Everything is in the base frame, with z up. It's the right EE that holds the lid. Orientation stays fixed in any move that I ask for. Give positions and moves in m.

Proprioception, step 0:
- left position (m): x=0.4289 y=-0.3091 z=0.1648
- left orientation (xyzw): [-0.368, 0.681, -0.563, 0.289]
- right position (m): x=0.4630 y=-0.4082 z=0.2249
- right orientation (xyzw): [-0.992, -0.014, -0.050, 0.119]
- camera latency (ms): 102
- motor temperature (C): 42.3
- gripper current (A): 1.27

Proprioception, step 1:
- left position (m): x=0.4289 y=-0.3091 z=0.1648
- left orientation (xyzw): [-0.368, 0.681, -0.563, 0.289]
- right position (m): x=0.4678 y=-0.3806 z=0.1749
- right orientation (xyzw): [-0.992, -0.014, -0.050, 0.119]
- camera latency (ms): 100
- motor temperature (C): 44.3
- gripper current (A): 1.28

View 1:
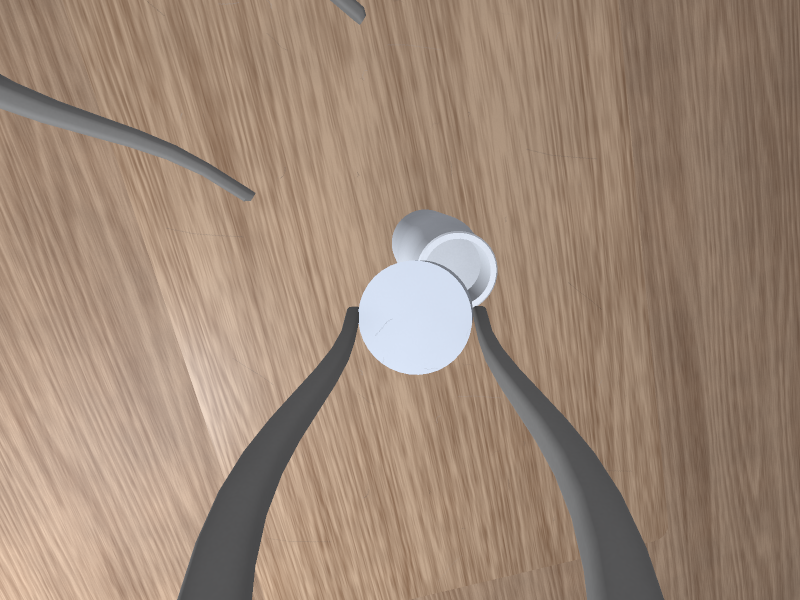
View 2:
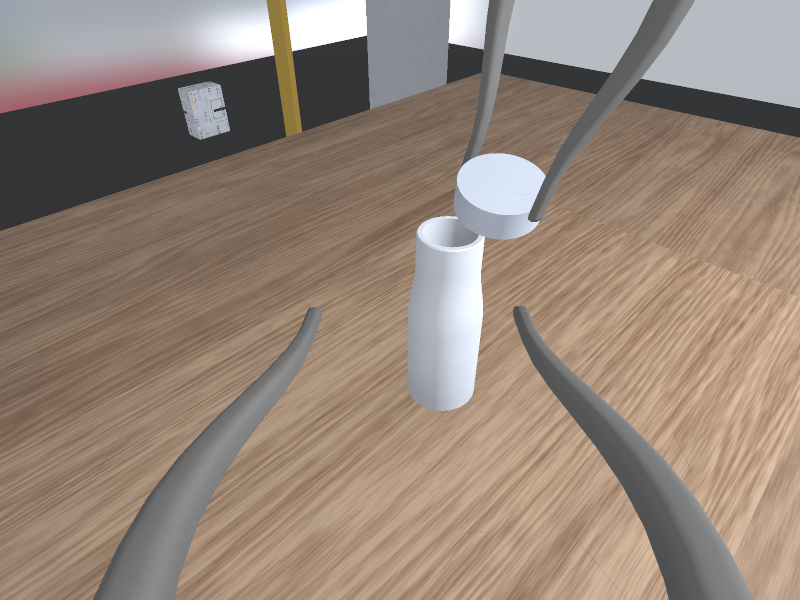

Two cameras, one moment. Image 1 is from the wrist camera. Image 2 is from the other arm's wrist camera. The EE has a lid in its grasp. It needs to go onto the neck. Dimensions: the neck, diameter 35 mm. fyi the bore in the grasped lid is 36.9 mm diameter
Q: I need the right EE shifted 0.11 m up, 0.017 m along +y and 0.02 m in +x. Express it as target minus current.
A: x=0.0200 y=0.0170 z=0.1100
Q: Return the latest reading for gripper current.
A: 1.28 A
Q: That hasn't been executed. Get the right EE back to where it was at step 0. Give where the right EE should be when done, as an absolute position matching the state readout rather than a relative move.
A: x=0.4630 y=-0.4082 z=0.2249
